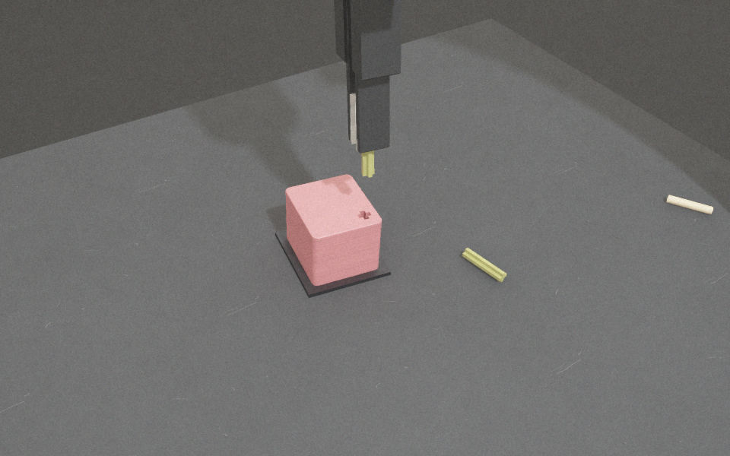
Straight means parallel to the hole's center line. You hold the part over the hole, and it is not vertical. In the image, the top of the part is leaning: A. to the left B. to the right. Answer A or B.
A

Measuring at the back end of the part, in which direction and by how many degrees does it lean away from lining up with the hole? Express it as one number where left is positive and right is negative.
+4°

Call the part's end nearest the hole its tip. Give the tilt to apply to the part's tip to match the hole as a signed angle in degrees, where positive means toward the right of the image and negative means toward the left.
-4°
